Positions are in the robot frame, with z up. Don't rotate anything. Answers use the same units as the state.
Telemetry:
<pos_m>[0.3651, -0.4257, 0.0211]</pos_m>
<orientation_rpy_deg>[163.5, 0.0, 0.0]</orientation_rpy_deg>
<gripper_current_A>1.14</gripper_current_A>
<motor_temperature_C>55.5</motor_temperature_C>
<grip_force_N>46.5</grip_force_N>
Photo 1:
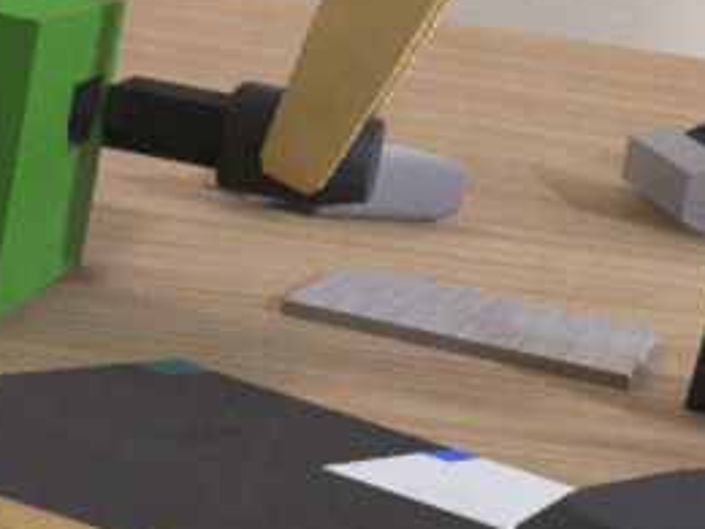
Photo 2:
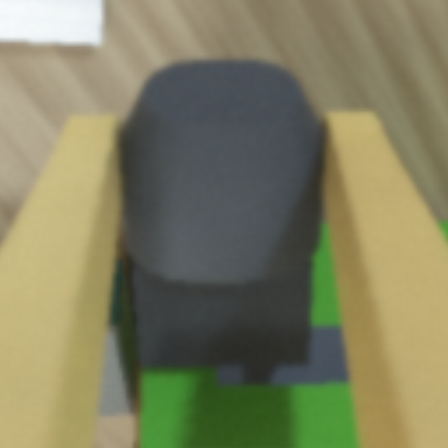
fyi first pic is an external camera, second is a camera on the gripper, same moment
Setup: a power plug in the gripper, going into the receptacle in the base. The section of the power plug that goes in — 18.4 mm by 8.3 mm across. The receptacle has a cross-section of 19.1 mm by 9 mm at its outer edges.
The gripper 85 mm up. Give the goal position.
[0.3651, -0.4257, 0.1061]
